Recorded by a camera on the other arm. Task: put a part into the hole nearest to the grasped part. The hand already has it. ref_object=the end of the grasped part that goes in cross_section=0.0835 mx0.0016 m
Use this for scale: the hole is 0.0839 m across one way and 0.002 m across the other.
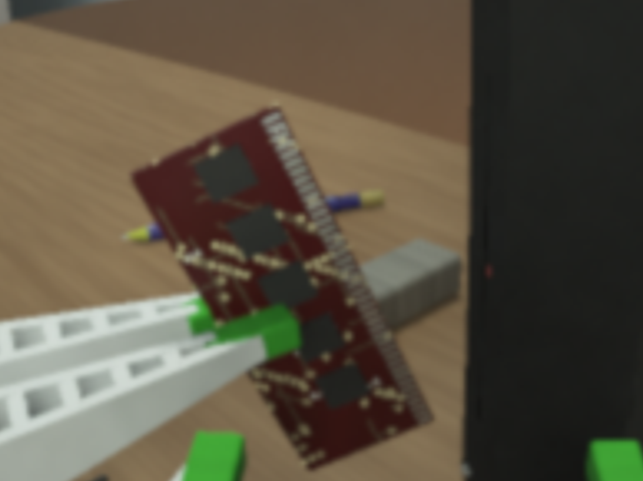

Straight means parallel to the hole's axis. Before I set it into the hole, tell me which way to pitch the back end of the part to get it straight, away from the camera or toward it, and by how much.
Toward the camera by 13°
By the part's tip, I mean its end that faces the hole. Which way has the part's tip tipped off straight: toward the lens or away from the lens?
Toward the lens, by 13°.
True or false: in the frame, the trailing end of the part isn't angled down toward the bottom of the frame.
False
